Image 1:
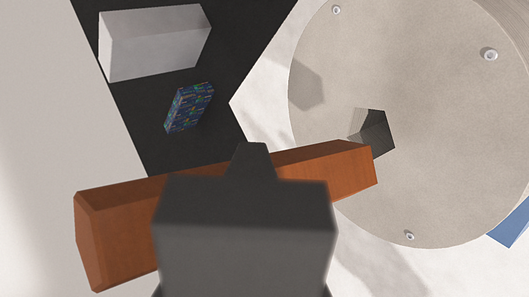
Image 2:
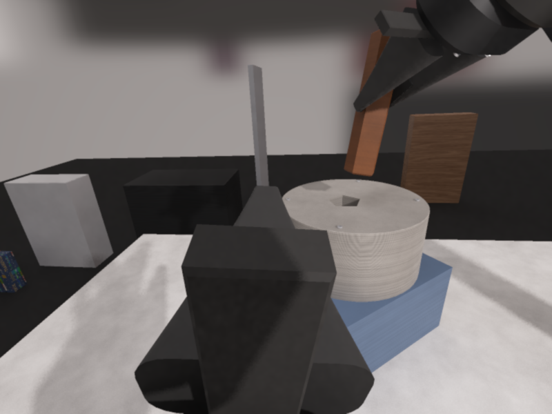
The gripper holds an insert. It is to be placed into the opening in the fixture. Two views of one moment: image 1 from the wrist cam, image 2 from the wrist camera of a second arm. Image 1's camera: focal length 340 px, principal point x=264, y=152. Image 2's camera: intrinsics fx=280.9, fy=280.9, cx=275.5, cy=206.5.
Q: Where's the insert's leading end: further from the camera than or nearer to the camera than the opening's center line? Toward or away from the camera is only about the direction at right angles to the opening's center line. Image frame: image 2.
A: Nearer

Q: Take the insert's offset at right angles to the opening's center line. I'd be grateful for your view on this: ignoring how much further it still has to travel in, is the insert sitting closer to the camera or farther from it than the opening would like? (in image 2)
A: closer

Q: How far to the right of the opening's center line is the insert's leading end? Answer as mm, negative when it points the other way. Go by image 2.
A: +12

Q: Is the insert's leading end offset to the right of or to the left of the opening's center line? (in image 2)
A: Right

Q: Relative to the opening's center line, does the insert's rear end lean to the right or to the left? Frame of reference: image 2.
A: Right

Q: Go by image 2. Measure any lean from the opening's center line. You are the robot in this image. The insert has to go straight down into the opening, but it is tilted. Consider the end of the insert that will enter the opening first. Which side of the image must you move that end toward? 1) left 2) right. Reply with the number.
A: 2

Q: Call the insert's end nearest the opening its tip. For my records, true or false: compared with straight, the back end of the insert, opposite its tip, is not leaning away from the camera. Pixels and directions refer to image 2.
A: False

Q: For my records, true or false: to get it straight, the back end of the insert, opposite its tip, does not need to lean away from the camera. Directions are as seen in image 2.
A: True

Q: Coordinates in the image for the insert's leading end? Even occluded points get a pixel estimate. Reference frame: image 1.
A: x=353, y=166

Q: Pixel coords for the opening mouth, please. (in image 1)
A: x=368, y=133

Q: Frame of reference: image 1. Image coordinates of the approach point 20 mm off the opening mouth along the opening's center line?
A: x=344, y=143

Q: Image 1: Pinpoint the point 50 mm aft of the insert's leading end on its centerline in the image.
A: x=274, y=189

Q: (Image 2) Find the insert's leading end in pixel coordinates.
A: x=359, y=173

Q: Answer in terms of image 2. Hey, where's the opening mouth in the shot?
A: x=344, y=200

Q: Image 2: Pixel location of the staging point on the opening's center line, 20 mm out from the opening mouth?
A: x=345, y=182

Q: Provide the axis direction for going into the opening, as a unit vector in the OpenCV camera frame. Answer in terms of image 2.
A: [0.05, 0.92, 0.39]

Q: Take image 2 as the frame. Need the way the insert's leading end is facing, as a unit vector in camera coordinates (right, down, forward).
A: [-0.13, 0.94, 0.30]

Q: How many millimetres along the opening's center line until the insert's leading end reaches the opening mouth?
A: 33 mm

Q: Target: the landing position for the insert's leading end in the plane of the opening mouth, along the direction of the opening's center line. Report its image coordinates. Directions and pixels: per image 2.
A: x=357, y=205

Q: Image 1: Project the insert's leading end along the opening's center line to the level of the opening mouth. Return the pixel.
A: x=394, y=145
